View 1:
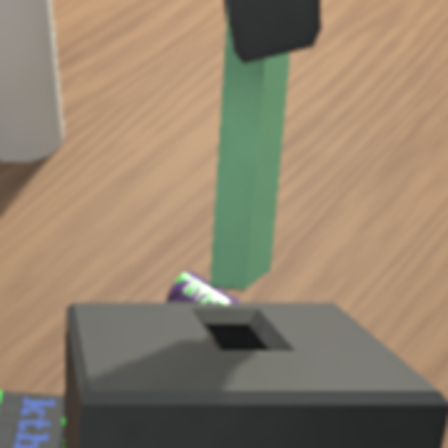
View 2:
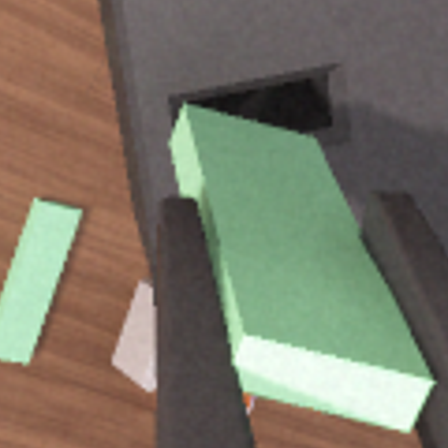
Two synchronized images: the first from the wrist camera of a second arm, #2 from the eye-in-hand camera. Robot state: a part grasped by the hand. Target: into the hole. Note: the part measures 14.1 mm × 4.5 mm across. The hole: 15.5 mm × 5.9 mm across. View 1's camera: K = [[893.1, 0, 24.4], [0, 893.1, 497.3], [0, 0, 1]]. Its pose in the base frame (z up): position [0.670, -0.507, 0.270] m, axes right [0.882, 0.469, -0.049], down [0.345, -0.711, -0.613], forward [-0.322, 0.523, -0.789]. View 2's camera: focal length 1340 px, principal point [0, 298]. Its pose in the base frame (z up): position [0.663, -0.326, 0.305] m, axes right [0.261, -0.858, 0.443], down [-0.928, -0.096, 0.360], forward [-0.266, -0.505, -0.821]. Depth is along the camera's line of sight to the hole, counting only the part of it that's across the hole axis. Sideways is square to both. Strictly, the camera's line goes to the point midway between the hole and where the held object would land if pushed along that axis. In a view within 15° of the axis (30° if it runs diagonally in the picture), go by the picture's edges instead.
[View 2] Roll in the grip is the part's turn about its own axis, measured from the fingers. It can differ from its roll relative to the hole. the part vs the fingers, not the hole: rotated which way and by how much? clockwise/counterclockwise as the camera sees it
clockwise, 15°
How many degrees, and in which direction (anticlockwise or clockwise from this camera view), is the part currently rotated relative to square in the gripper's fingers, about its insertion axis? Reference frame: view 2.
15°, clockwise
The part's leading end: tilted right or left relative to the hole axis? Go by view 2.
Right
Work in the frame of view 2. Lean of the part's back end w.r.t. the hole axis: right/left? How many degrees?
Left, 3°
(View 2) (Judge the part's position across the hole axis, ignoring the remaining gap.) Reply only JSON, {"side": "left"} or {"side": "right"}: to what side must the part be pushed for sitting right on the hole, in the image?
{"side": "right"}
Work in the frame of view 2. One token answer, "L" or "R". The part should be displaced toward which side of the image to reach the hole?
R
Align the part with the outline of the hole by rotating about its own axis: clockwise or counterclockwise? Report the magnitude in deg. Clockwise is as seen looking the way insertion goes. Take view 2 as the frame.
Counterclockwise, 26°
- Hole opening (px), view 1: [239, 327]
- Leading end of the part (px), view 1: [241, 280]
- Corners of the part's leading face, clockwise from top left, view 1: [209, 288], [237, 270], [270, 272], [246, 291]
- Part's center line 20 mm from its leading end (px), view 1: [254, 107]
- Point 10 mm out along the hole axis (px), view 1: [248, 247]
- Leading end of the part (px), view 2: [241, 139]
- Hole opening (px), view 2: [260, 119]
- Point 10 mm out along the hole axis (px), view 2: [280, 151]
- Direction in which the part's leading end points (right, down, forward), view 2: [0.03, -0.46, 0.89]
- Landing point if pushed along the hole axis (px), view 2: [232, 122]
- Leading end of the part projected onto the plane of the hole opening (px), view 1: [236, 321]
